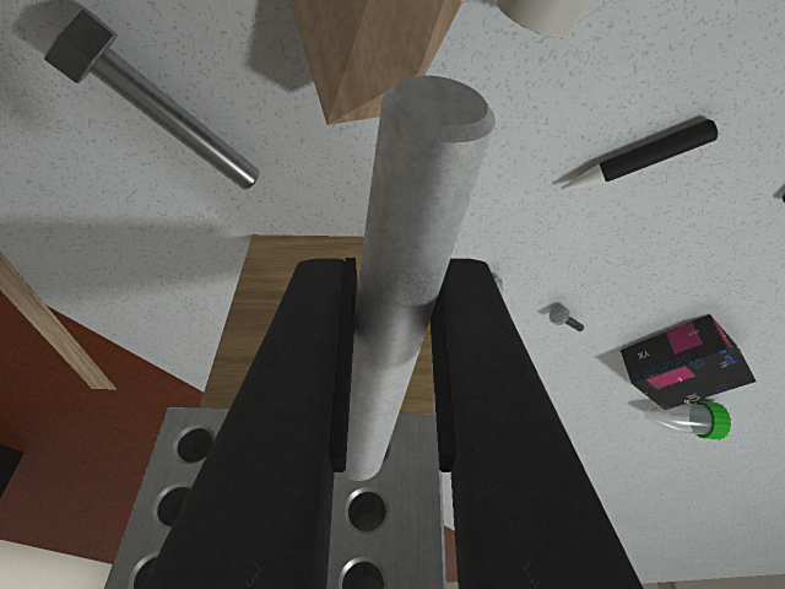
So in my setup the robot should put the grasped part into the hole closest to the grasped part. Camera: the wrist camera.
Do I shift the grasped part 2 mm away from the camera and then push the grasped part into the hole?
No. Tilt the grasped part's back end 8 deg left, pivoting on its tip. Then make that move, and guide it straight in.
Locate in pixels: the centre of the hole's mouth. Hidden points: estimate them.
[366, 510]
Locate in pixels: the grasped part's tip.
[358, 458]
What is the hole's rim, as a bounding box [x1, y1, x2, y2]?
[347, 490, 385, 530]
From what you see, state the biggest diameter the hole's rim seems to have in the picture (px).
40 px
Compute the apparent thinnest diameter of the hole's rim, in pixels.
38 px
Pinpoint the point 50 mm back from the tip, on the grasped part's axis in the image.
[390, 321]
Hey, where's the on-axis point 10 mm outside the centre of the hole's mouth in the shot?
[365, 499]
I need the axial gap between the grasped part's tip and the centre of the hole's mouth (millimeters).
43 mm
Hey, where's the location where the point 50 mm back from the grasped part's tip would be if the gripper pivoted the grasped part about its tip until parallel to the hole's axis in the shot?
[339, 318]
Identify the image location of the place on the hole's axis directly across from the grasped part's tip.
[358, 450]
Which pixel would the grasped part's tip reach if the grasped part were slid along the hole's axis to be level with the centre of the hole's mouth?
[366, 516]
